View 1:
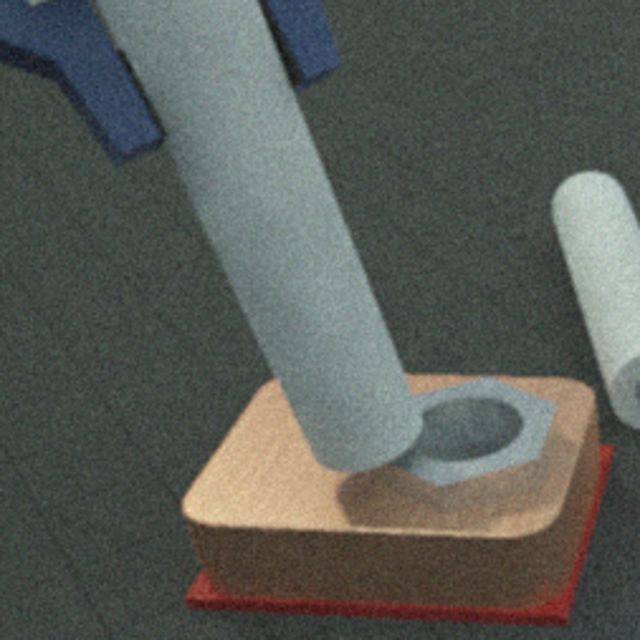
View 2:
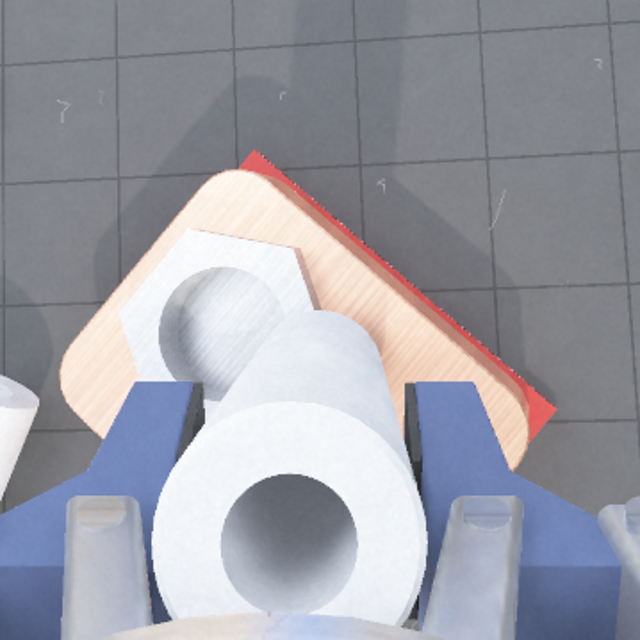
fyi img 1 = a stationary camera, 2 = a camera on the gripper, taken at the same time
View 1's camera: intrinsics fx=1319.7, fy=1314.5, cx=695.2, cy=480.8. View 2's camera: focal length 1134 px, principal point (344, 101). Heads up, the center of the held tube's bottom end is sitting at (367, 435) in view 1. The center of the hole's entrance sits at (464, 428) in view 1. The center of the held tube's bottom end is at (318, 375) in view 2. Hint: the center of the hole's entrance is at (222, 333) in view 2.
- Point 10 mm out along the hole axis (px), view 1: (457, 388)
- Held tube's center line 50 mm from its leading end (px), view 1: (277, 227)
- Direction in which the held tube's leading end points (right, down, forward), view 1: [0.17, 0.75, 0.64]
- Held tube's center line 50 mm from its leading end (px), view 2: (310, 421)
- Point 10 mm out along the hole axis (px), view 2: (207, 338)
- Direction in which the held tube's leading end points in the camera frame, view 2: [0.00, 0.11, 0.99]
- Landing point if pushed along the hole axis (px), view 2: (320, 374)
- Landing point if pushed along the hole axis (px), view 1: (368, 443)
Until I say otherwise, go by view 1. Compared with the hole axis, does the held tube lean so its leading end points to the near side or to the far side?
Far side
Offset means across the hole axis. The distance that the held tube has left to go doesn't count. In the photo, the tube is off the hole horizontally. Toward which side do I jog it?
The right side
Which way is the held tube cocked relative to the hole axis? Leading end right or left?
Right
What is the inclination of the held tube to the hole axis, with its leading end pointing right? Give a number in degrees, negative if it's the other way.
+9
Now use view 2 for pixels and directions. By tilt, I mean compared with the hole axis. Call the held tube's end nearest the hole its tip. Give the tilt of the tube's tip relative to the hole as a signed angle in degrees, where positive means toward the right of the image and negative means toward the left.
-9°
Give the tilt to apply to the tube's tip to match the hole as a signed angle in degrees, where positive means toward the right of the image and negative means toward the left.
+9°
